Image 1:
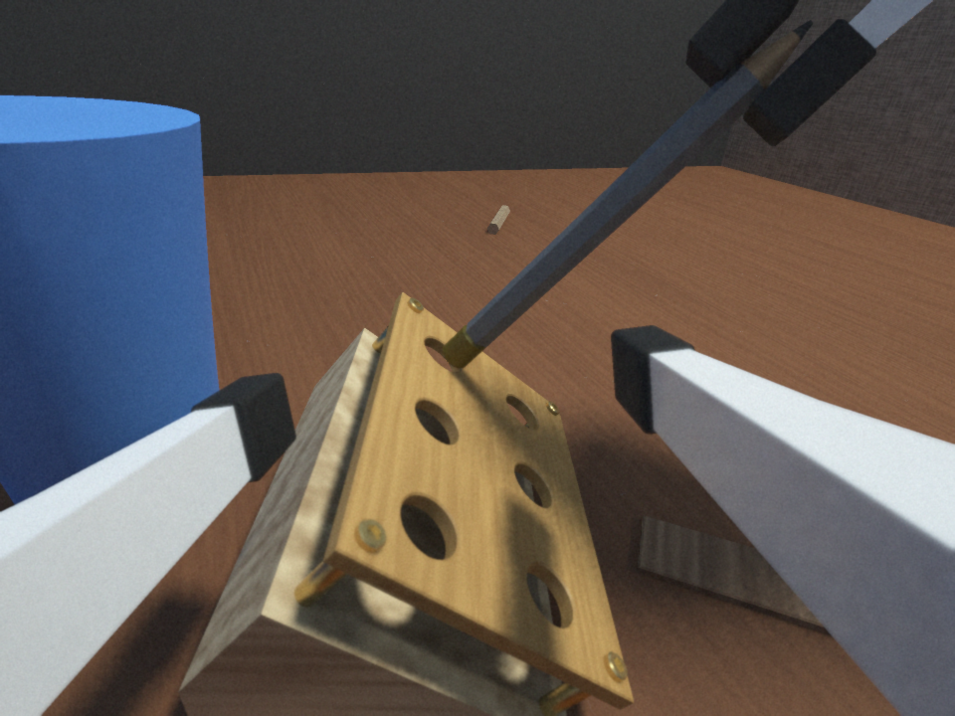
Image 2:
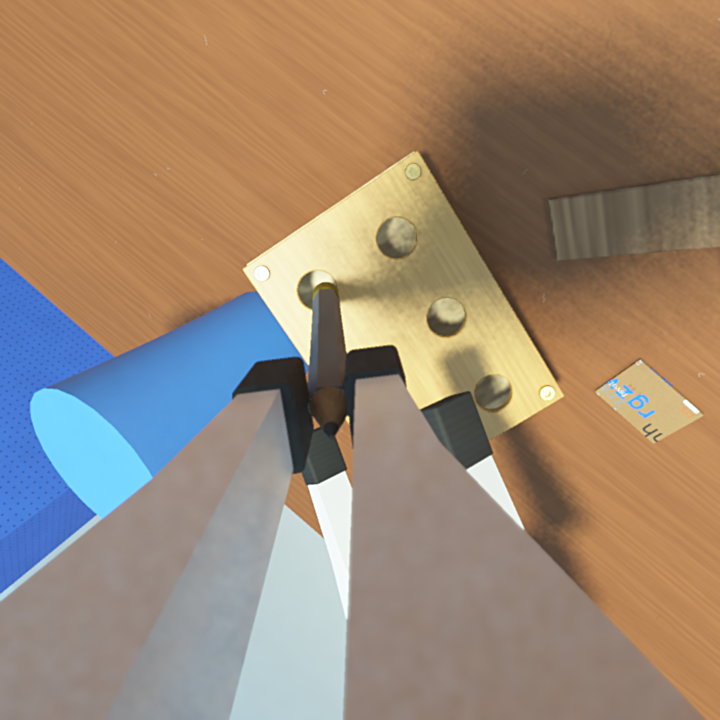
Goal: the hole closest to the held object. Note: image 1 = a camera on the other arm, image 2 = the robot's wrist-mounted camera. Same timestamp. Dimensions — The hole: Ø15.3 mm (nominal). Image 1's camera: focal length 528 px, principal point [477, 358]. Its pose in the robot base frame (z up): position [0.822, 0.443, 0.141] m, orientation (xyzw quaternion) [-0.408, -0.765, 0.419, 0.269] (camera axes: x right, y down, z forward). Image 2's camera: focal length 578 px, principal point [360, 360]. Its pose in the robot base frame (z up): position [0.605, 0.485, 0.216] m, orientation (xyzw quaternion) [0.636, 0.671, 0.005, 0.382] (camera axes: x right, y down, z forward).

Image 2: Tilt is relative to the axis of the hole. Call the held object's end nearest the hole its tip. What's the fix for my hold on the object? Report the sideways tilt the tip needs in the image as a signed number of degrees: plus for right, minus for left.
3.8°
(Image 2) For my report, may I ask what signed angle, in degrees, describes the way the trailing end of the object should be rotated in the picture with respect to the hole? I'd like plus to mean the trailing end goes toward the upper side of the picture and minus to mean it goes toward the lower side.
+6.4°
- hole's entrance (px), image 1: [443, 354]
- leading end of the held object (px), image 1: [452, 358]
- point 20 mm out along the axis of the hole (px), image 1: [483, 312]
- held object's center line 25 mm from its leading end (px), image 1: [504, 309]
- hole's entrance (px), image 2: [317, 290]
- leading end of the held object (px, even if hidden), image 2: [325, 293]
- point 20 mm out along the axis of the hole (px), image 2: [313, 296]
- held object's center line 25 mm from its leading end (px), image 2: [326, 309]
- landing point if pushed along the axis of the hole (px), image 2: [326, 293]
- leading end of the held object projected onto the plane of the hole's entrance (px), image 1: [448, 362]
